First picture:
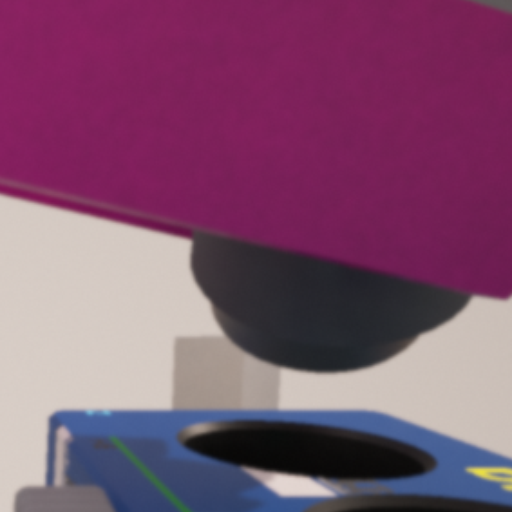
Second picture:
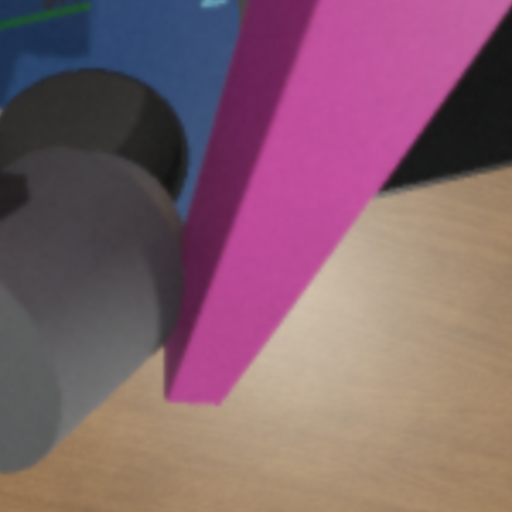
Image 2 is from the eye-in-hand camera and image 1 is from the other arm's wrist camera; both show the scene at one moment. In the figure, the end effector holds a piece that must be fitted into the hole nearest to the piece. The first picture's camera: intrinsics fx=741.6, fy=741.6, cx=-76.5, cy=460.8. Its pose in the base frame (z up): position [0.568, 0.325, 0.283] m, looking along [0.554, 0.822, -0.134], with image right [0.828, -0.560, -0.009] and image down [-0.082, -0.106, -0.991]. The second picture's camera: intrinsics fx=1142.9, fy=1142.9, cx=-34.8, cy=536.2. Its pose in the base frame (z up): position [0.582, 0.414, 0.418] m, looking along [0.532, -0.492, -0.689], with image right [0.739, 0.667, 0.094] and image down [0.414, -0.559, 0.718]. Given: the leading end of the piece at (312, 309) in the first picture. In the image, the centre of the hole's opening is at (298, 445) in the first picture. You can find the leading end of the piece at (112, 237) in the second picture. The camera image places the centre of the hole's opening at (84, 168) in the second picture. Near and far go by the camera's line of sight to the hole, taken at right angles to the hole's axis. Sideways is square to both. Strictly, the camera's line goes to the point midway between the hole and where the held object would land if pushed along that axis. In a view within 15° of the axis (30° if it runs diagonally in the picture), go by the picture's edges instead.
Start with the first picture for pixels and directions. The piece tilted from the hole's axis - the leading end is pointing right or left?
left
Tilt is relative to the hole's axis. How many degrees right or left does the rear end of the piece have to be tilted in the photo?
6.0° left.
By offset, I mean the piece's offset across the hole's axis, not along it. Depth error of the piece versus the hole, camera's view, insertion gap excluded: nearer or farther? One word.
farther
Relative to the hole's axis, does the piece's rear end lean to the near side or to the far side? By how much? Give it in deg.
34.5° to the near side
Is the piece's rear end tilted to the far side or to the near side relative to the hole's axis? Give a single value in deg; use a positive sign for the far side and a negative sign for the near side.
-34.5
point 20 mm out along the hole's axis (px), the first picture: (322, 280)
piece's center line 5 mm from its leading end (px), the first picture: (321, 275)
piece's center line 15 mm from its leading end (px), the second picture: (46, 290)
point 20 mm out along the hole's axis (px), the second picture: (87, 251)
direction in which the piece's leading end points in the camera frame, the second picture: [0.61, -0.57, 0.55]
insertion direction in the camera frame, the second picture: [0.05, -0.75, 0.66]
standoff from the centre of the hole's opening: 16.5 mm
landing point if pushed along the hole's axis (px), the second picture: (107, 169)
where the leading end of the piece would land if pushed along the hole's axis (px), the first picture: (293, 439)
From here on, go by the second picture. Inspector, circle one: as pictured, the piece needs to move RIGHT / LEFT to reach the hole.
Left
